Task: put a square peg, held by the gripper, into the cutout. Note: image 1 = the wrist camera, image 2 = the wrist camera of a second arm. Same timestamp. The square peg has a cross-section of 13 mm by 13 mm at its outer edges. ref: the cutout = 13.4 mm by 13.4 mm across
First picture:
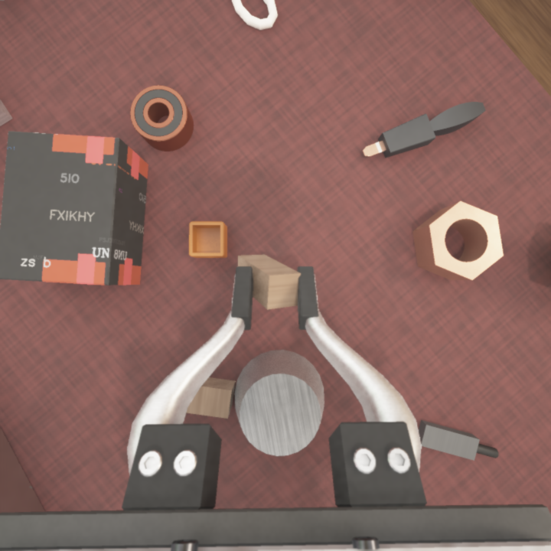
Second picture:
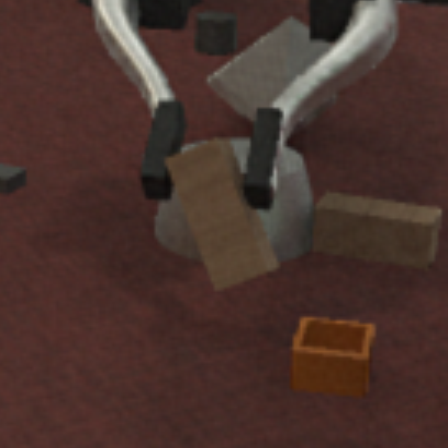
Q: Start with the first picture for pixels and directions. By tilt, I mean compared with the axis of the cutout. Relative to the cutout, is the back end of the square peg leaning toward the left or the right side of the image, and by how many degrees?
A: Toward the right side, 27 degrees
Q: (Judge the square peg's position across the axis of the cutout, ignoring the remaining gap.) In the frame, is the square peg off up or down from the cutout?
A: down
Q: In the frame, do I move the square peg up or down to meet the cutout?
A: up
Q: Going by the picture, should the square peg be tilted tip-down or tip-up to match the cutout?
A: tip-down
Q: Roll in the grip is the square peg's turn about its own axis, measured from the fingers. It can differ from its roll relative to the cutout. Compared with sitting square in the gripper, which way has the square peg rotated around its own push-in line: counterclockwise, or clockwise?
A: It has rotated clockwise, by 5 degrees.
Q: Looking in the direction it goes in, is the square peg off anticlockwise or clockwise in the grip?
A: clockwise
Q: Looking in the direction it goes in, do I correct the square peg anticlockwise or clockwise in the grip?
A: anticlockwise
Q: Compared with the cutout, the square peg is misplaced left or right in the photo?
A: Right
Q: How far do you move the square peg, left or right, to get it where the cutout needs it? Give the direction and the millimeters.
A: 21.8 mm left
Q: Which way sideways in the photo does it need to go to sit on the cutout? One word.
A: left
